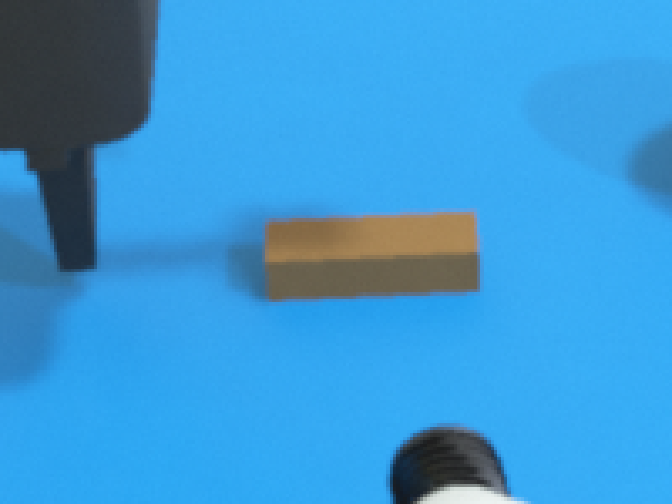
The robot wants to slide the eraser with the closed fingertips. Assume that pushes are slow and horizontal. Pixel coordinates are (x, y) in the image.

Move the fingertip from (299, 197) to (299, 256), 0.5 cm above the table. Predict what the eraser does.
It slides, and turns counterclockwise by about 20° (seen from above).

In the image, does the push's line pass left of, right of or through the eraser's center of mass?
Left of it

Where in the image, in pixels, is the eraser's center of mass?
(372, 256)

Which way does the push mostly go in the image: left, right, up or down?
down
